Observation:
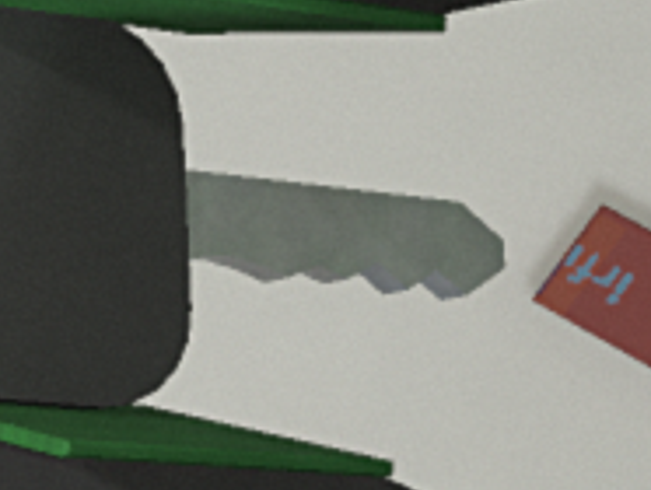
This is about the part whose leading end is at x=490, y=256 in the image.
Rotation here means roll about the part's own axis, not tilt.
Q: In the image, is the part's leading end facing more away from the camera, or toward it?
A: Away

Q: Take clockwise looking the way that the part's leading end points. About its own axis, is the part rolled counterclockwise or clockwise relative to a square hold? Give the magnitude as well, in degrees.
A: Counterclockwise, 14 deg

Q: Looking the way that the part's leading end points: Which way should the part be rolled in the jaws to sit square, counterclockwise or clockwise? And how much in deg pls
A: Clockwise, 14 deg

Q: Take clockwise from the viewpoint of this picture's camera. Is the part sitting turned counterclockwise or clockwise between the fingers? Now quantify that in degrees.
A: Counterclockwise, 14 deg
